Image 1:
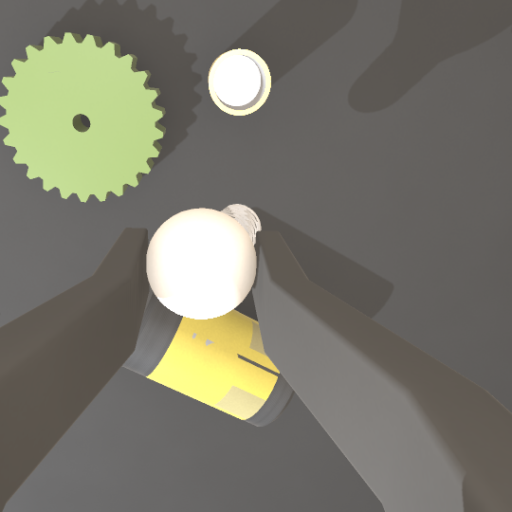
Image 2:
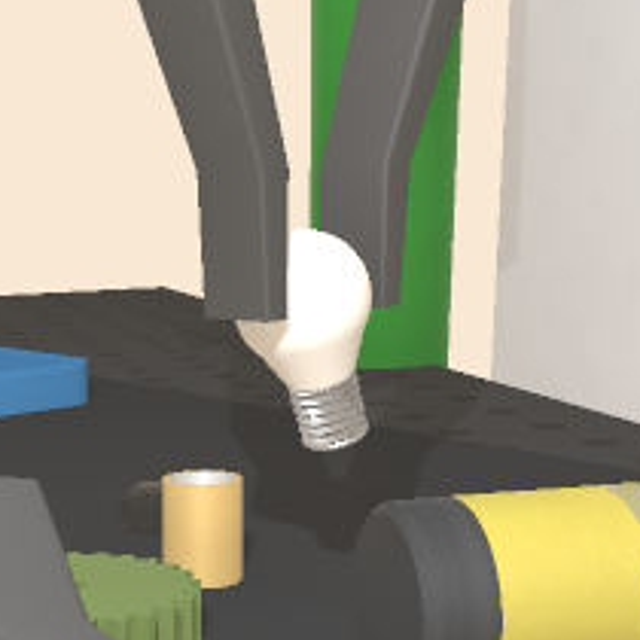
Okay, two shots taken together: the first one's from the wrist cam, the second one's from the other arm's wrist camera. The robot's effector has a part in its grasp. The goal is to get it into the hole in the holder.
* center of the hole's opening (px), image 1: (239, 83)
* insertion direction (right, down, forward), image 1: [-0.03, -0.39, 0.92]
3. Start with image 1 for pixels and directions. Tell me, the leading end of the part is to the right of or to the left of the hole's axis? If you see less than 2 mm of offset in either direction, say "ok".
ok
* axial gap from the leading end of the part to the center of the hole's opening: 0.0146 m
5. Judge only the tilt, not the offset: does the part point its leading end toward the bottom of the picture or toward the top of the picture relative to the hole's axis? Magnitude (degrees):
0°
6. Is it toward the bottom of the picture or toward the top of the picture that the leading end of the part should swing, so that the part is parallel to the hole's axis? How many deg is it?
0°
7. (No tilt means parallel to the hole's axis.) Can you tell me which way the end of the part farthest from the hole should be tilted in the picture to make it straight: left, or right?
Right
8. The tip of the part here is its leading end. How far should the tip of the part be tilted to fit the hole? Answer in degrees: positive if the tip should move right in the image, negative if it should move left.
-21°
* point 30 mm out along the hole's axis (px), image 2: (201, 347)
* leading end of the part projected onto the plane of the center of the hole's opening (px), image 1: (236, 211)
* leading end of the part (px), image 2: (335, 434)
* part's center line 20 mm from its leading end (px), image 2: (313, 347)
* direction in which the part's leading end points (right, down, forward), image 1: [0.33, -0.37, 0.87]
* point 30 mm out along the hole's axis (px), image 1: (248, 89)
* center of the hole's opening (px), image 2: (202, 478)
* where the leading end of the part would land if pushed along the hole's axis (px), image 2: (334, 504)
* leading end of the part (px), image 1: (239, 226)
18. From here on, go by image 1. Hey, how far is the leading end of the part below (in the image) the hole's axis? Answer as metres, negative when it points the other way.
0.0390
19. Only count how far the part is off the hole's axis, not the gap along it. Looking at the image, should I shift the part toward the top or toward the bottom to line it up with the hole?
Shift it toward the top of the image.
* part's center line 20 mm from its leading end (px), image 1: (216, 249)
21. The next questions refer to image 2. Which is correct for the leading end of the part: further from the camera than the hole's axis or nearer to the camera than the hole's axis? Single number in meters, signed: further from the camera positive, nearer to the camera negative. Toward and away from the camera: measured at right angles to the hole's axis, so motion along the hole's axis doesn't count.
-0.0266
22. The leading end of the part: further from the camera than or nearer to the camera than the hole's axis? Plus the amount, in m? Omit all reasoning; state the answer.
0.0266 m nearer
